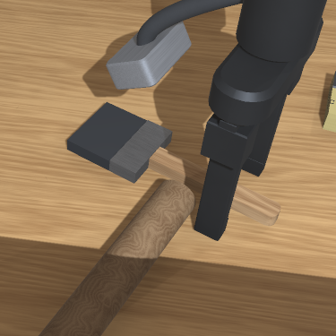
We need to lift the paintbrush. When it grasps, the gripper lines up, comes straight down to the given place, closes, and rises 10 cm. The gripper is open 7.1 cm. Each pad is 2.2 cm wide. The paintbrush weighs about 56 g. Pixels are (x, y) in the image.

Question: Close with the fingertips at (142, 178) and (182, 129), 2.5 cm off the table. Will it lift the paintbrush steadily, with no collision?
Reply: No.
